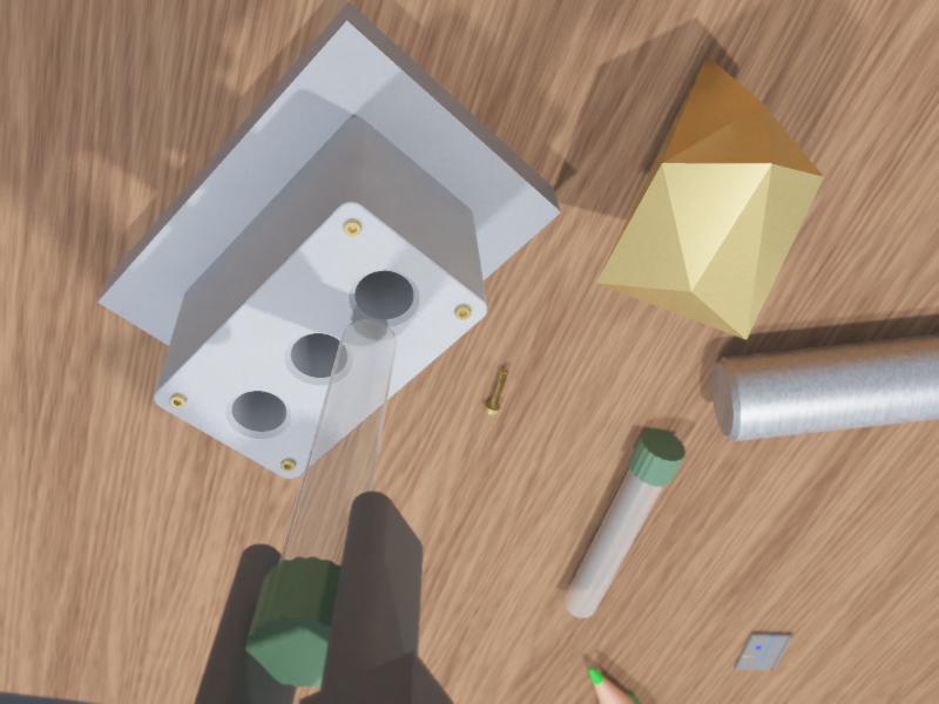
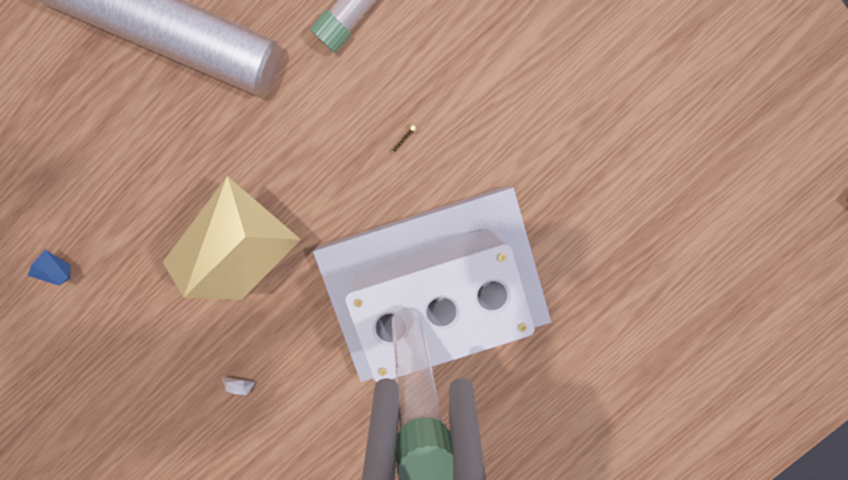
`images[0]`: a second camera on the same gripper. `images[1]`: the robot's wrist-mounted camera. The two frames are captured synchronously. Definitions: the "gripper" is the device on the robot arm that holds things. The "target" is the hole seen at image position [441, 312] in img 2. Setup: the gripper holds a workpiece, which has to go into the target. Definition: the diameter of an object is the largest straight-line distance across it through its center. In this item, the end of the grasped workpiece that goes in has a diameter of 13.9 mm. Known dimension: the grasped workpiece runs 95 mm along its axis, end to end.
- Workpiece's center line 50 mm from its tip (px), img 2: (415, 382)
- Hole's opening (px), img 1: (319, 359)
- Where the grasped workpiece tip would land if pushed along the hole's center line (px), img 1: (369, 327)
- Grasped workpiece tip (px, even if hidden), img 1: (369, 340)
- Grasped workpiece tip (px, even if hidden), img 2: (406, 321)
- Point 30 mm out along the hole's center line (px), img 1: (312, 438)
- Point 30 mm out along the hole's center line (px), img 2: (447, 335)
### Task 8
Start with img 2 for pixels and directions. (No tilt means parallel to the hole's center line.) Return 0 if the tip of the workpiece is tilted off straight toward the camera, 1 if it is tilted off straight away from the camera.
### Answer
0
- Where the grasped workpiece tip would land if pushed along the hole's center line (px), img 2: (406, 317)
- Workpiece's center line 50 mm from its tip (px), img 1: (339, 472)
